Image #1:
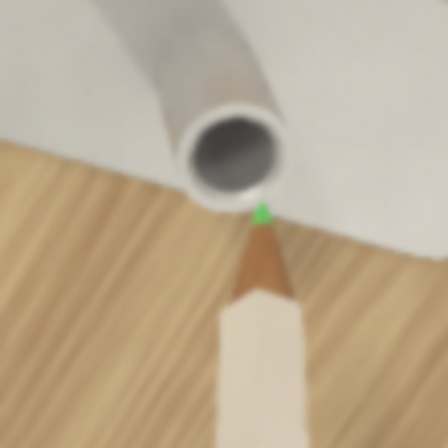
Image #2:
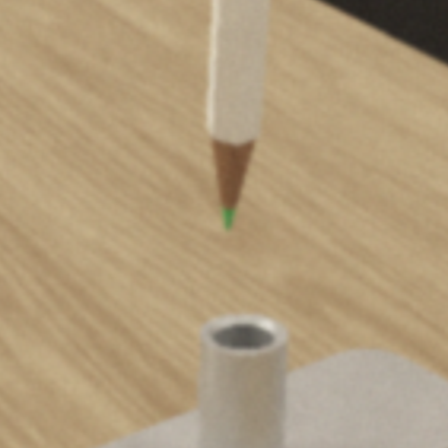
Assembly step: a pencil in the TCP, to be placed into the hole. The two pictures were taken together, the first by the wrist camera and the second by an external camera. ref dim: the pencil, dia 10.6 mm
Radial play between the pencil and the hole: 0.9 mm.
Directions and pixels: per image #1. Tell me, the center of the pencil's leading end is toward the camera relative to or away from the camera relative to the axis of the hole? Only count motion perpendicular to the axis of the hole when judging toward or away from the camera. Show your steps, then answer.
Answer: Image #1: leading end at (262, 205), hole at (235, 159)
Image #2: leading end at (227, 229), hole at (244, 333)
Let g be the gap along the axis, d the offset away from image #1's camera, and s the offset to the right in image #1
s ≈ 1.4 mm
In image #1 it looks 6.9 mm out along the axis: 0.47 g + 0.88 d - 0.01 s = 6.9
In image #2 it looks 20.7 mm out along the axis: 0.89 g - 0.09 d + 0.46 s = 20.7
Solving: g = 22.1 mm, d = -4.0 mm
Answer: toward
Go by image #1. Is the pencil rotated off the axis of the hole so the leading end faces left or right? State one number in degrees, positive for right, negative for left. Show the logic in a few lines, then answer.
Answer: Leading end at (262, 205)
30 mm back along its center line: (263, 362)
If it were straight, that would be at (308, 332)
The difference has a component of 53.2 px left
At about 8.87 px/mm, that's 53.2 / 8.87 = 6.0 mm
Its back end leans asin(6.0 / 30) = 12° that way, so its leading end points right
Answer: 12
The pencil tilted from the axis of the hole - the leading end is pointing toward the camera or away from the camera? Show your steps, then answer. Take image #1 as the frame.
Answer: Leading end at (262, 205)
30 mm back along its center line: (263, 362)
If it were straight, that would be at (308, 332)
The difference has a component of 16.5 px away from the camera
At about 7.41 px/mm, that's 16.5 / 7.41 = 2.2 mm
Its back end leans asin(2.2 / 30) = 4° that way, so its leading end points toward the camera
Answer: toward
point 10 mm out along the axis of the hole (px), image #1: (246, 190)
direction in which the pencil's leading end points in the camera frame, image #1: [0.01, -0.47, 0.88]
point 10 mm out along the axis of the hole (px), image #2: (245, 289)
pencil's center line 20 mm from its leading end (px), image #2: (232, 145)
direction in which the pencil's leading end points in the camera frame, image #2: [-0.16, 0.78, 0.60]
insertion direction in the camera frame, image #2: [-0.10, 0.90, 0.43]
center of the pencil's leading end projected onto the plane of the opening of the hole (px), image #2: (225, 328)
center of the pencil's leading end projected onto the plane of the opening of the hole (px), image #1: (236, 132)
